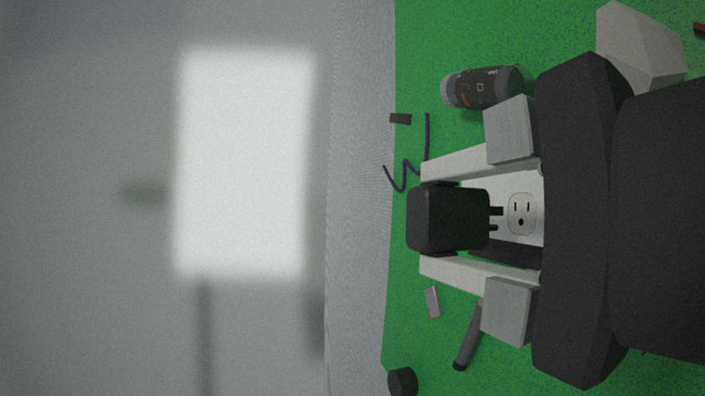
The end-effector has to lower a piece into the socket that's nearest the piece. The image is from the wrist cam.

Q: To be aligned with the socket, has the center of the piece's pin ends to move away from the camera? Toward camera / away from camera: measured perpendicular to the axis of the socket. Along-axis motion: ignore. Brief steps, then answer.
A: Leading end at (496, 218), socket at (521, 213)
Gap along the axis ≈ 24.6 mm
Pushed straight in, it lands at (518, 218)
Its miss has a component of 2.7 px away from the camera
Scale that way ≈ 1.01 px/mm
Offset = 2.7 / 1.01 = 2.7 mm
Answer: No

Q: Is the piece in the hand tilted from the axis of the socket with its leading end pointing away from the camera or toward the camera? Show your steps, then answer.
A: If it were straight, the piece would be seen about 44° from end-on
It's seen about 49° from end-on
Its tail end leans 49 - 44 = 5° away from the camera, so its leading end points toward the camera
Answer: Toward

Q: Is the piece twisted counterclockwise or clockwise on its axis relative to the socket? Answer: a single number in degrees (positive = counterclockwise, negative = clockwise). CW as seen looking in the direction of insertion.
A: 3

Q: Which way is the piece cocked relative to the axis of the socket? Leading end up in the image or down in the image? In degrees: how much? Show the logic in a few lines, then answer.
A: Leading end at (496, 218)
50 mm back along its center line: (434, 218)
If it were straight, that would be at (437, 219)
The difference has a component of 1.0 px up in the image
At about 1.7 px/mm, that's 1.0 / 1.7 = 0.6 mm
Its tail end leans asin(0.6 / 50) = 1° that way, so its leading end points down in the image
Answer: 1 deg down
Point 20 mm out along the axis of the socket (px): (503, 214)
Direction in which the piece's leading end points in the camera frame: [0.98, 0.04, 0.19]
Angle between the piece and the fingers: 95 deg
